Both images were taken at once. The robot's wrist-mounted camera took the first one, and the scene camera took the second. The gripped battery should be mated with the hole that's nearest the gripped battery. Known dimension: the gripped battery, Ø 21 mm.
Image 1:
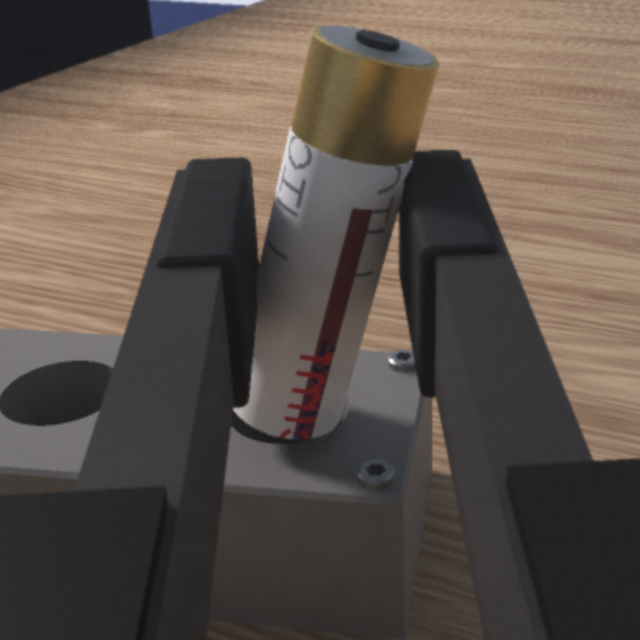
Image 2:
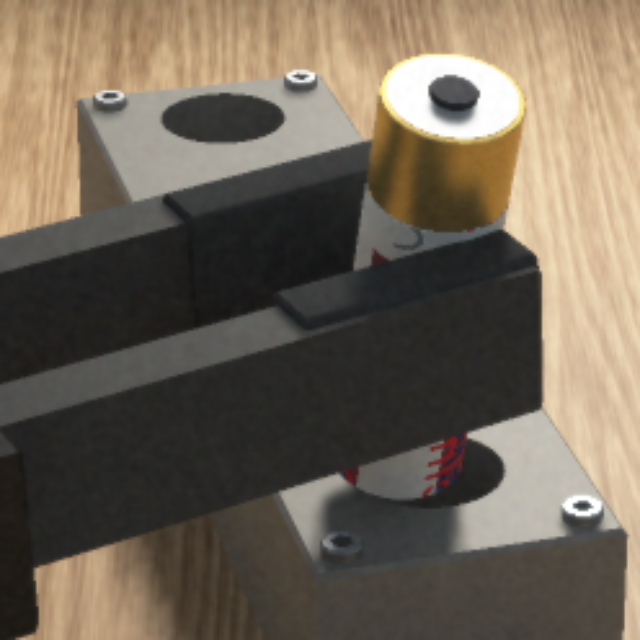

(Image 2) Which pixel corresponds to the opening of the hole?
[429, 469]

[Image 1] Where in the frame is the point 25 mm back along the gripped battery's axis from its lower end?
[314, 289]

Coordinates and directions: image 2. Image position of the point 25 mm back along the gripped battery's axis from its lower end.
[414, 332]

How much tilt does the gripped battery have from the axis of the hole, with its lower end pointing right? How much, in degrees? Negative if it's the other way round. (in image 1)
-15

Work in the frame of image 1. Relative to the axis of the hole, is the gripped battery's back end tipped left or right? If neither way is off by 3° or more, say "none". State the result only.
right

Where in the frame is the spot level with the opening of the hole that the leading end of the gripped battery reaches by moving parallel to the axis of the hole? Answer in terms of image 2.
[394, 478]

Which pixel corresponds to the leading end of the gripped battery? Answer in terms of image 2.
[395, 453]

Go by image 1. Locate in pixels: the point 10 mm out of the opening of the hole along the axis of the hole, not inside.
[285, 362]

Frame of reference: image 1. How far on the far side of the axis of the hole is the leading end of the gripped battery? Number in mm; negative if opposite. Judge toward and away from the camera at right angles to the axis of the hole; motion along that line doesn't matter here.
-6.0

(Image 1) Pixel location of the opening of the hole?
[288, 407]

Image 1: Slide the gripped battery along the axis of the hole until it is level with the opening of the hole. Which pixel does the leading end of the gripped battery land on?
[286, 425]

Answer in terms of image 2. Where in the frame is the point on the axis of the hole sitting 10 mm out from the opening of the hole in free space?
[430, 413]

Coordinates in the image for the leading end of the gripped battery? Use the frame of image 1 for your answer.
[285, 405]

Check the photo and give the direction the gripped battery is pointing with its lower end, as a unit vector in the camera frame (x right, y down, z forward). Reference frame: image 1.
[-0.25, 0.90, 0.37]

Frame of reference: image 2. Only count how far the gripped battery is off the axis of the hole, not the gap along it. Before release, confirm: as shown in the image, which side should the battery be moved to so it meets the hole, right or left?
Right

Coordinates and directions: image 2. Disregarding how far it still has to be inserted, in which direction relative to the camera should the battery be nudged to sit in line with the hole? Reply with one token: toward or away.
away

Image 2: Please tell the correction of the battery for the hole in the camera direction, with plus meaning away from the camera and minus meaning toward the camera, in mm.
+2.7 mm
